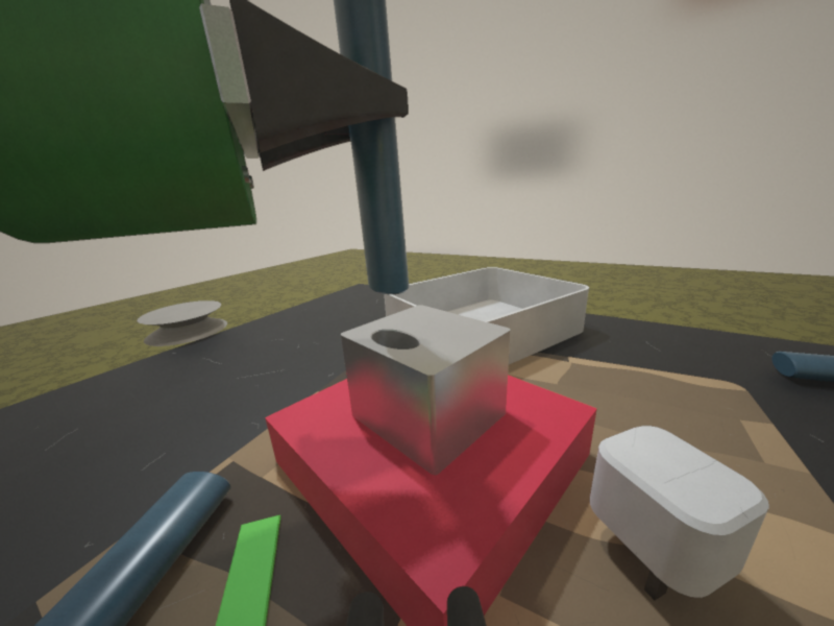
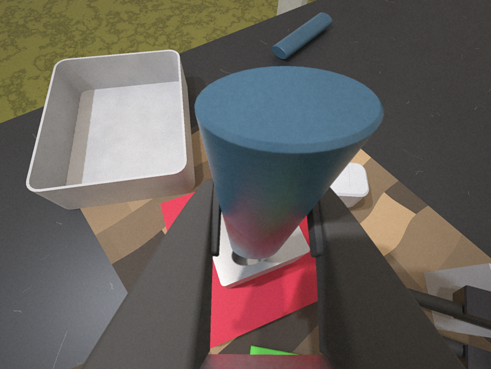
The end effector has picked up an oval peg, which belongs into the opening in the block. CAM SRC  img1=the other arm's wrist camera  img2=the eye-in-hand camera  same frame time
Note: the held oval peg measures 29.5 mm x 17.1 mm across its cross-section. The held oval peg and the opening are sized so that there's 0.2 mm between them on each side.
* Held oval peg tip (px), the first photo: (388, 287)
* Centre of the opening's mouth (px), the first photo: (394, 338)
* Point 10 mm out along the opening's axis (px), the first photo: (393, 319)
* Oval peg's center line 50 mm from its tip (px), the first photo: (376, 170)
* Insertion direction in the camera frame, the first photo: [0.05, 0.94, 0.34]
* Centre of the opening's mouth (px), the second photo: (252, 250)
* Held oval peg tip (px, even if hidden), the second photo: (255, 244)
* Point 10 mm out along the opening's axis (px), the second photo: (253, 247)
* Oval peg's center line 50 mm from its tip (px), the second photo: (260, 221)
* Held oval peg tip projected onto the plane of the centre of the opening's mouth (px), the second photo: (253, 252)
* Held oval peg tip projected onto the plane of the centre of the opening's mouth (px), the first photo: (392, 339)
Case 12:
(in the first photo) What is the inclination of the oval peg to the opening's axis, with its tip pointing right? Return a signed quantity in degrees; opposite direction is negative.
1.1
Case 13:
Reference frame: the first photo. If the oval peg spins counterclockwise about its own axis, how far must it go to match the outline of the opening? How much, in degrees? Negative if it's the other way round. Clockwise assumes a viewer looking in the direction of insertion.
21.2
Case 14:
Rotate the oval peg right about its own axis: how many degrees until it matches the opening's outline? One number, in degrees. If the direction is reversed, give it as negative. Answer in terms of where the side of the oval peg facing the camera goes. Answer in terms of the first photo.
21.2
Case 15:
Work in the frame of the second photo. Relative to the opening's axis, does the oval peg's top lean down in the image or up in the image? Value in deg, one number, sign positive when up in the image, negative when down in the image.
-1.0
